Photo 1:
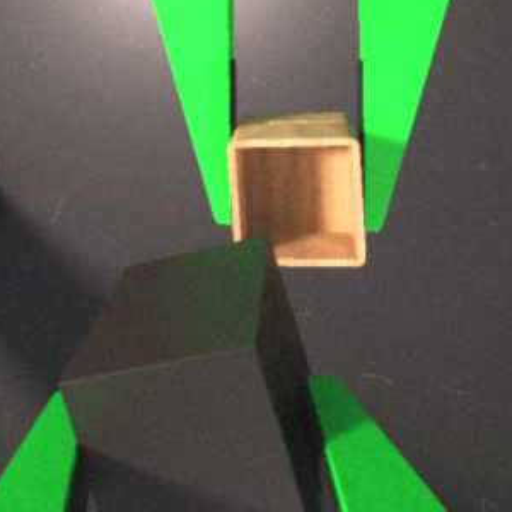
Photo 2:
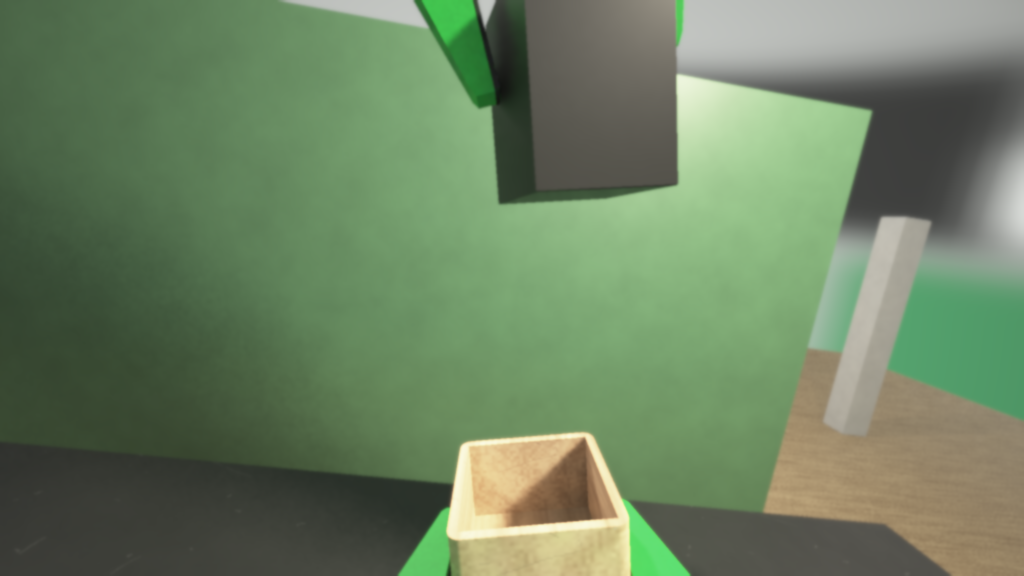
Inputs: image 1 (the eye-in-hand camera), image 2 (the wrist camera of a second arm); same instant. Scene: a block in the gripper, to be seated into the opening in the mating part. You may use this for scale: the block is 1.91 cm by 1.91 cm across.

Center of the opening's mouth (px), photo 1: x=295, y=202
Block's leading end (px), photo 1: x=218, y=321
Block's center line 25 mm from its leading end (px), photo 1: x=187, y=452
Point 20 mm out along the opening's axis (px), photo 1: x=294, y=243
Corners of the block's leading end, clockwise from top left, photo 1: x=127, y=265, x=268, y=233, x=313, y=379, x=170, y=405
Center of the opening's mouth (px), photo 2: x=531, y=476
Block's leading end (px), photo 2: x=578, y=196
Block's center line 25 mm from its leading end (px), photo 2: x=569, y=7
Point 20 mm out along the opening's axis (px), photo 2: x=523, y=350
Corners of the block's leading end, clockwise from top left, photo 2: x=498, y=204, x=536, y=192, x=678, y=185, x=606, y=198
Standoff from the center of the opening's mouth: 41.7 mm
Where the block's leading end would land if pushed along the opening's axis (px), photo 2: x=590, y=463
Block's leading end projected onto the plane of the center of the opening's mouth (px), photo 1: x=244, y=213

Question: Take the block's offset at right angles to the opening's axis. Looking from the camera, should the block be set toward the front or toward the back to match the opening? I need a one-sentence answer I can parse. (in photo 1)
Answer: It should be set toward the front.

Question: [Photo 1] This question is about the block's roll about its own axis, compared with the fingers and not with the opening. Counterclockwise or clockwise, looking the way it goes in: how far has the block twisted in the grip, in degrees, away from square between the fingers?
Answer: counterclockwise, 14 degrees

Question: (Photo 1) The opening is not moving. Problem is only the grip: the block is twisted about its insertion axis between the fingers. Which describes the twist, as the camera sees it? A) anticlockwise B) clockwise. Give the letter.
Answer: A

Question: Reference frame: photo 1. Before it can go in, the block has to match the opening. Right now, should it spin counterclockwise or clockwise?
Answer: clockwise

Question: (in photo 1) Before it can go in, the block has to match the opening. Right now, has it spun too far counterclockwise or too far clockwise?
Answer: counterclockwise

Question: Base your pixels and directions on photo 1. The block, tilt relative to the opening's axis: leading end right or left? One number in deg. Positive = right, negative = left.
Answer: 0

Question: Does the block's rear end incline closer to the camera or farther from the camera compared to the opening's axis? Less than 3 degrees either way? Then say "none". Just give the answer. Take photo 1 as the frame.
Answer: none

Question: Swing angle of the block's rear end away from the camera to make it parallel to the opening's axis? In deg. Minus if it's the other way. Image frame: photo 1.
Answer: -1
